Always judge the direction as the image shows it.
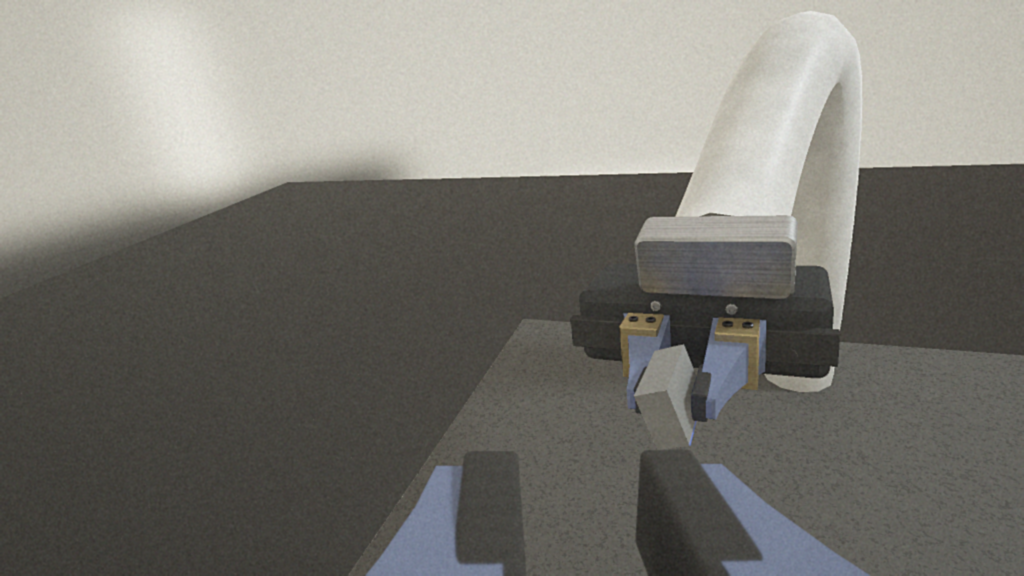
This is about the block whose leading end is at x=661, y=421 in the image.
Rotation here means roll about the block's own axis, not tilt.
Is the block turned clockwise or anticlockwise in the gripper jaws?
anticlockwise
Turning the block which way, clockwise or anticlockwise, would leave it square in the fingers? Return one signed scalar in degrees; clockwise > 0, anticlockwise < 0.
+18
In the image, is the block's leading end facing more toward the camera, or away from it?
toward
